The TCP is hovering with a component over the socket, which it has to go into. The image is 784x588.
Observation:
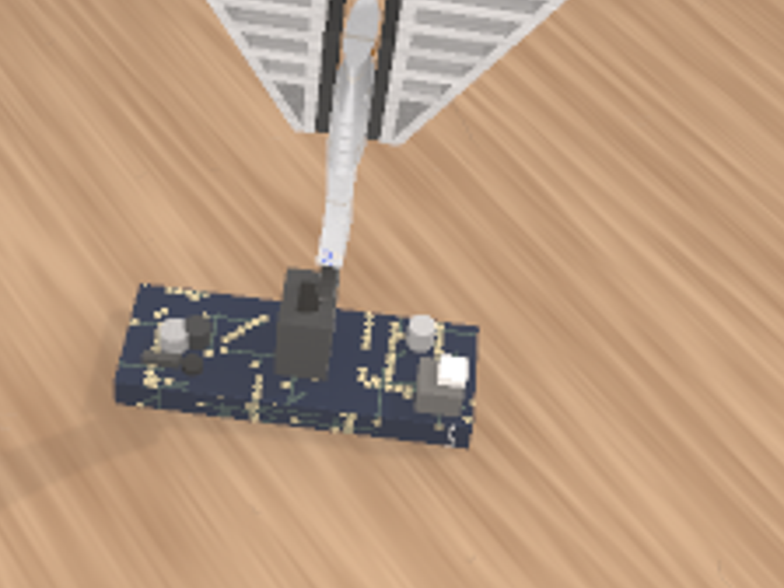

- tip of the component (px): (328, 286)
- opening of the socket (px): (309, 297)
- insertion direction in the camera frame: [-0.09, 0.67, 0.74]
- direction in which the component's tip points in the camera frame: [-0.09, 0.56, 0.82]
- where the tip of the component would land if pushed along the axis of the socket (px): (327, 288)
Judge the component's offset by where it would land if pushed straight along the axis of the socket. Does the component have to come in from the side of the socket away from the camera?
Yes
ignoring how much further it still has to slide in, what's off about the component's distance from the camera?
it's too far
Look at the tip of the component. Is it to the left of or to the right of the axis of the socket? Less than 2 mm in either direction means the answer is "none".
right
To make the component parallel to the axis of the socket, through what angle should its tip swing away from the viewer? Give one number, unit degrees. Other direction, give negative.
-7.7
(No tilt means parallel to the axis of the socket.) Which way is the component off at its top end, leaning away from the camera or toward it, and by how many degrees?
Toward the camera, 7.7°
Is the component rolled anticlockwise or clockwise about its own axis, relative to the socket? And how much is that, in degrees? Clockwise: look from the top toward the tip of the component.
Hard to tell from this view: somewhere between 10.0 degrees clockwise and 20.0 degrees anticlockwise. I'd look again from closer, or from another side.
